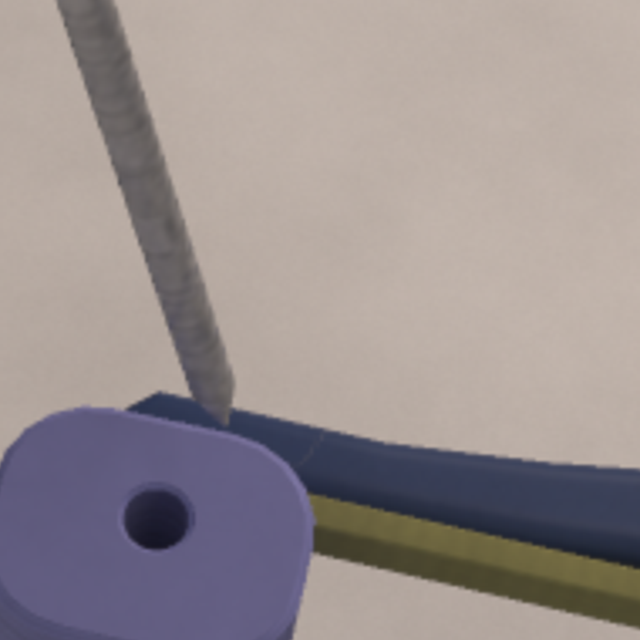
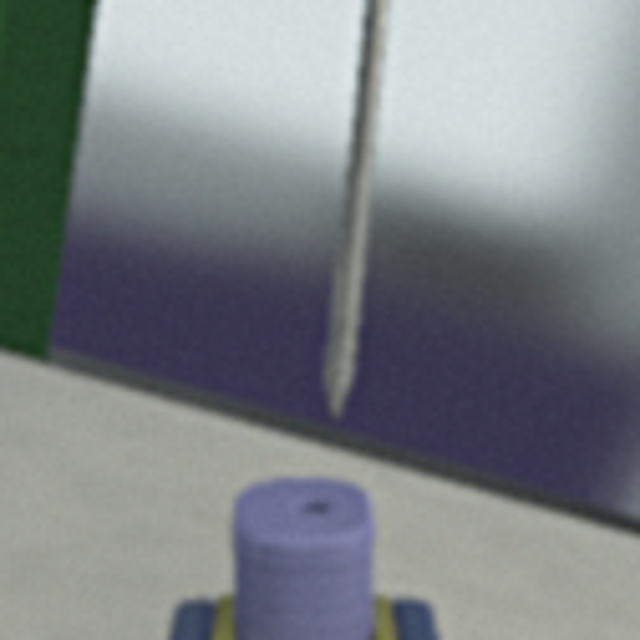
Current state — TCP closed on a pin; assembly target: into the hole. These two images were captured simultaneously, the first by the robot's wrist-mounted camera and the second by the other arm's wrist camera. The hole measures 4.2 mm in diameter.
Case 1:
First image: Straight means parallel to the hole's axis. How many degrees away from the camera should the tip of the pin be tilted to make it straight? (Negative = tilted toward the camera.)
7.8°
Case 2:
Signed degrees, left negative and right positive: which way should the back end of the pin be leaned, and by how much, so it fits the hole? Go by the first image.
+13.8°
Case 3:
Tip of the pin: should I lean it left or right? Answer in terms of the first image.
Left.
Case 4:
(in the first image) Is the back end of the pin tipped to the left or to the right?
left
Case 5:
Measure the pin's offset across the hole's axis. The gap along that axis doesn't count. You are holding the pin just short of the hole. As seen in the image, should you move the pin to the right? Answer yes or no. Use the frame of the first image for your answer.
No
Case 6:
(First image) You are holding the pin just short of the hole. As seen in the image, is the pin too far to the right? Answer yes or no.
Yes
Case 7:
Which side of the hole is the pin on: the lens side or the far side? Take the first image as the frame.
the far side
